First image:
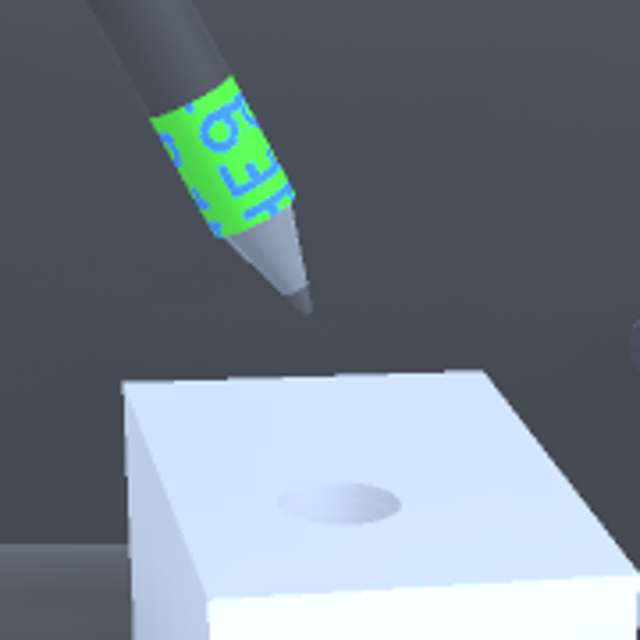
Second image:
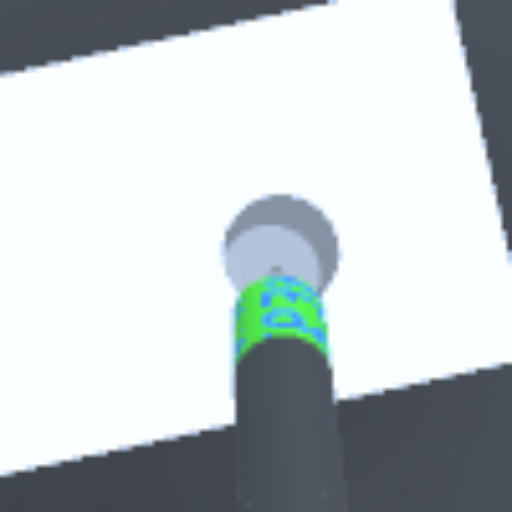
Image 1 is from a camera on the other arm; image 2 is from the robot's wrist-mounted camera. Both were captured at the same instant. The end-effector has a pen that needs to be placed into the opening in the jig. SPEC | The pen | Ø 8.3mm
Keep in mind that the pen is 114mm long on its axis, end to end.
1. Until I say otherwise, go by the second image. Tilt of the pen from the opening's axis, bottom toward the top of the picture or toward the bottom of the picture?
Up
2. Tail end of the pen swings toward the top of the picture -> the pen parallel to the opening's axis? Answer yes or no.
Yes
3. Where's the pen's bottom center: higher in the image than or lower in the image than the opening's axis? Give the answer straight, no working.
Lower
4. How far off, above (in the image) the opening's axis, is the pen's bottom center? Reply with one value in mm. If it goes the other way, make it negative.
-2.8
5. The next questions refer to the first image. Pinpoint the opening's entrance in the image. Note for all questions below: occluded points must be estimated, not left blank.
[339, 502]
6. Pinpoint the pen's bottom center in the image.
[308, 312]
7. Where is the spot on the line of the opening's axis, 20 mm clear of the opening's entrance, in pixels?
[338, 299]
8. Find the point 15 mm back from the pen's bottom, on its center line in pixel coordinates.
[228, 166]
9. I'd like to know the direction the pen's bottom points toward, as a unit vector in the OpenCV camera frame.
[0.40, 0.79, 0.47]
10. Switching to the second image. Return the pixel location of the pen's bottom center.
[275, 270]
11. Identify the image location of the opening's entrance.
[280, 253]
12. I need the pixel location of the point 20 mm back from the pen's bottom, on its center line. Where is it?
[282, 368]
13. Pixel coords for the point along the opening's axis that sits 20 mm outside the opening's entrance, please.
[287, 238]
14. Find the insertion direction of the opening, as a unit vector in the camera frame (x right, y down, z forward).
[0.00, 0.02, 1.00]
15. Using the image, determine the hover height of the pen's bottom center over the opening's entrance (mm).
18.3
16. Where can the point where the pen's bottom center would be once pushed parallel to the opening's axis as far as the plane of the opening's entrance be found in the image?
[270, 281]
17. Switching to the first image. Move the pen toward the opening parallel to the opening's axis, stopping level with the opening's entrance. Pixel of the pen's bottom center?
[309, 498]
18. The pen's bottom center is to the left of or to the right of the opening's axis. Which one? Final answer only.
Left
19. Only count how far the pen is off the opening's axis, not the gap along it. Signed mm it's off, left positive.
2.8 mm
